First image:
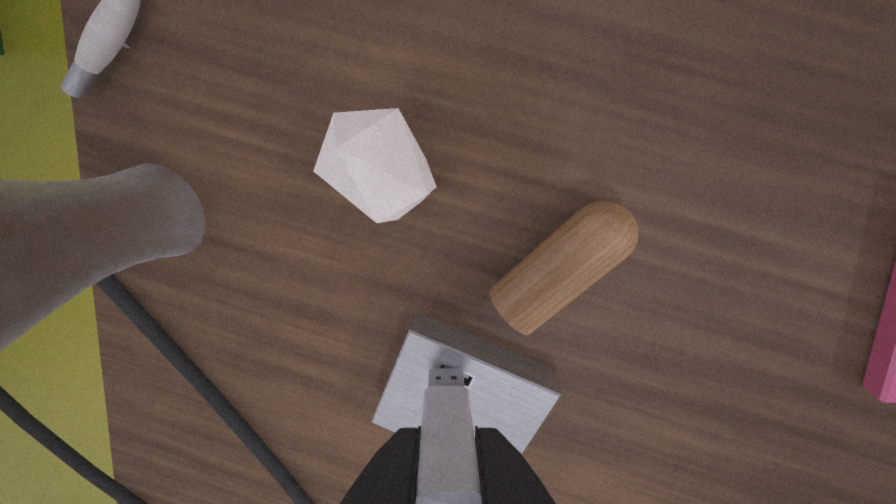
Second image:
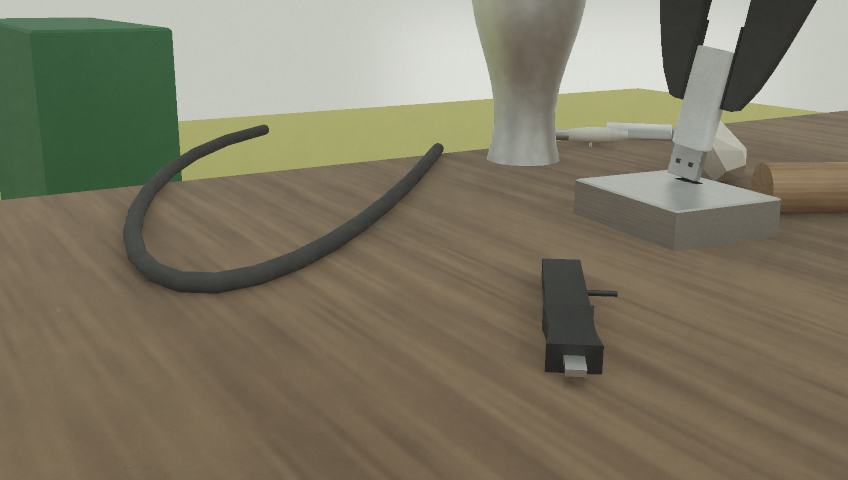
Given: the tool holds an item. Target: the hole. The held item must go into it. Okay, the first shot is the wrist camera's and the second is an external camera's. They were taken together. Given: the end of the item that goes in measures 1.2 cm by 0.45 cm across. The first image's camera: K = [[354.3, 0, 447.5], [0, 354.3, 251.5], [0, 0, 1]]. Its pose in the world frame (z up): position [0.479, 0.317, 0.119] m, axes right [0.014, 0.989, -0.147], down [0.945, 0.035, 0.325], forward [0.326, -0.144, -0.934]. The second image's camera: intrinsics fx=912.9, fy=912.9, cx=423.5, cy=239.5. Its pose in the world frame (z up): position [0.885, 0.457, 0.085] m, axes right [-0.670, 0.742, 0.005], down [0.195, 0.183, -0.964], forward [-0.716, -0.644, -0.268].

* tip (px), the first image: (445, 373)
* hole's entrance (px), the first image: (454, 375)
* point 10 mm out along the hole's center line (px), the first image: (451, 394)
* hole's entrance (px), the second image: (688, 181)
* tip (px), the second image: (683, 176)
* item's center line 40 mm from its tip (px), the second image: (711, 73)
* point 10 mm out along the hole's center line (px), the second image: (690, 155)
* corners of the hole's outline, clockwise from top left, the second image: (673, 178), (682, 177), (704, 183), (694, 184)
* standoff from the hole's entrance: 1.2 mm
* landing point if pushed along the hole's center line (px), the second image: (682, 179)
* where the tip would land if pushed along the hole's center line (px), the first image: (446, 371)
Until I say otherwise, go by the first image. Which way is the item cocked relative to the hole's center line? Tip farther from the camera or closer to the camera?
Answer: farther
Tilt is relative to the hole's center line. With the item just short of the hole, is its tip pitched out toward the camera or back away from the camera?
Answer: Back away from the camera
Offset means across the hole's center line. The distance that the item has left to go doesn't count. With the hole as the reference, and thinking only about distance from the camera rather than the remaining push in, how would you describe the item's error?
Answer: Closer to the camera than the target
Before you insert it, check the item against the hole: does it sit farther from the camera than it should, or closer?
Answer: Closer
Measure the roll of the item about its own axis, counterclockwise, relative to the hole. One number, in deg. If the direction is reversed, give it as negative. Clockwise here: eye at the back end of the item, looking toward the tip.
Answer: +22
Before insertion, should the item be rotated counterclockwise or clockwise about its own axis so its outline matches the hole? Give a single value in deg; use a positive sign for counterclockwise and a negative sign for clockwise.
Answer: -22
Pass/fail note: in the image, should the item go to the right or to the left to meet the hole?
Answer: To the right
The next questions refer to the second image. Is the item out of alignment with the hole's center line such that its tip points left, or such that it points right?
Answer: left
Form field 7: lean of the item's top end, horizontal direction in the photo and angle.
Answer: Right, 10°
